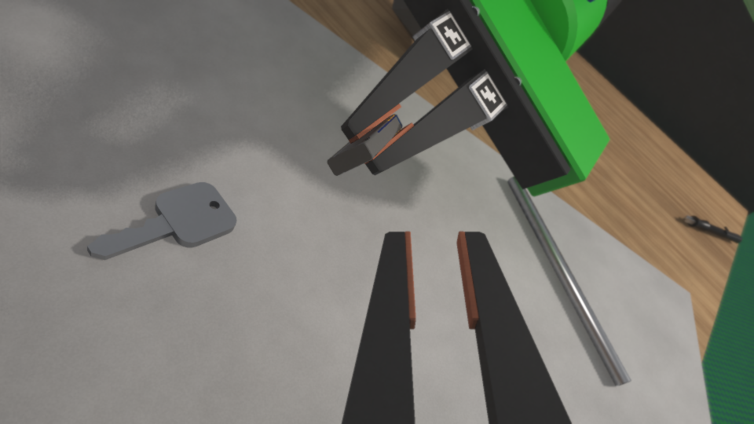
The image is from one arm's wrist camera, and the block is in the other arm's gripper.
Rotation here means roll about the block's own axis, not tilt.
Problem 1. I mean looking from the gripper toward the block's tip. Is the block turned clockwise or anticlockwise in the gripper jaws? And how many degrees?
7° anticlockwise
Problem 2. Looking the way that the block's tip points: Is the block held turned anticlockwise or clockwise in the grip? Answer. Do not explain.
anticlockwise
